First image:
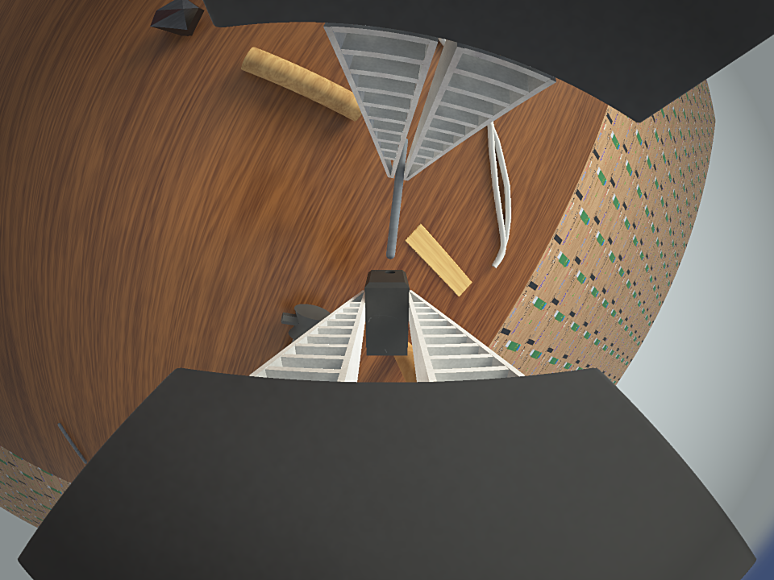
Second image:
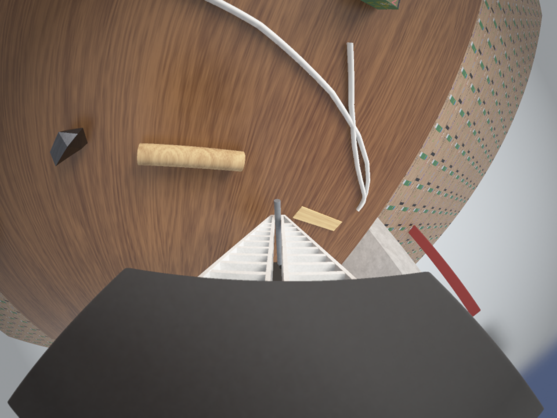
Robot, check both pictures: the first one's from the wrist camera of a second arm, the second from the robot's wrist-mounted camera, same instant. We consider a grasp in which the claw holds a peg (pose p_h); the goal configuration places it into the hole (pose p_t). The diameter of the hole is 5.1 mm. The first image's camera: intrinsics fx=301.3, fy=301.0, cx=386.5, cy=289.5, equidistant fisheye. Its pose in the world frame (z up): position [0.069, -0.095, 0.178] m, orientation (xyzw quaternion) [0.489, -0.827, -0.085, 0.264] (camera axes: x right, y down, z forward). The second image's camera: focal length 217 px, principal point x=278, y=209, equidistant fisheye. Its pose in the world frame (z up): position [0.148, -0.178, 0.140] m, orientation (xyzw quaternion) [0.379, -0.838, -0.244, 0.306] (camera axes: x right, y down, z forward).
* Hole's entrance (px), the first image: x=390, y=272
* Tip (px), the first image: x=389, y=259
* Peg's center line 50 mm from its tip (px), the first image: x=401, y=158
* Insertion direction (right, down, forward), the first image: [0.00, 0.95, 0.31]
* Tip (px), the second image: x=280, y=264
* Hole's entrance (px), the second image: x=281, y=266
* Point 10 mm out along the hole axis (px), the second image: x=279, y=259
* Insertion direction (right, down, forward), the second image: [0.15, 0.77, 0.62]
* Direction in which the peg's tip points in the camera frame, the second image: [0.04, 0.85, 0.53]
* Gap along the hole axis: 7.4 mm
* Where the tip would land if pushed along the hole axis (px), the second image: x=281, y=269
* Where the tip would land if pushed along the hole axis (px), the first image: x=389, y=273

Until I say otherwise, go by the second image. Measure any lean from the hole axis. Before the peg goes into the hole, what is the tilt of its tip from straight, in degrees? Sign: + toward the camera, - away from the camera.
+5.4°

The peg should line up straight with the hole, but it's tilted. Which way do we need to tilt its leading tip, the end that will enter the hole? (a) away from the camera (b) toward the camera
a

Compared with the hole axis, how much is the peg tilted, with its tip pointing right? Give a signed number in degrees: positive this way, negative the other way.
-7.9

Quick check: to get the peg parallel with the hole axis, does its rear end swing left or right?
Left

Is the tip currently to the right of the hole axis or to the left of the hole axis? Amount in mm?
Left, 0.9 mm

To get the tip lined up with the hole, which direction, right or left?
Right

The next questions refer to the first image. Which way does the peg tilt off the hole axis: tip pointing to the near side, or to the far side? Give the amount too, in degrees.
Near side, 7.1 degrees

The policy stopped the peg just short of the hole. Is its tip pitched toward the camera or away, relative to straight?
Its tip is pitched toward the camera.
